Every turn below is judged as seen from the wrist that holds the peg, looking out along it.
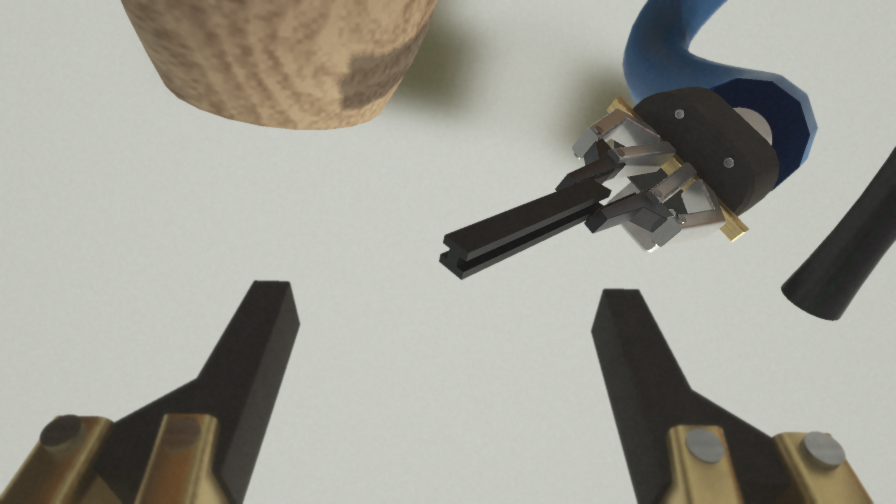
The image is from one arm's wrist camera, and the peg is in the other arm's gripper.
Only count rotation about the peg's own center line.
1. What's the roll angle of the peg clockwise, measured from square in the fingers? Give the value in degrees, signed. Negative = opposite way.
19.4
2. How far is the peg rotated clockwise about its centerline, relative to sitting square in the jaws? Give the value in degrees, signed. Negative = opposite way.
19.4
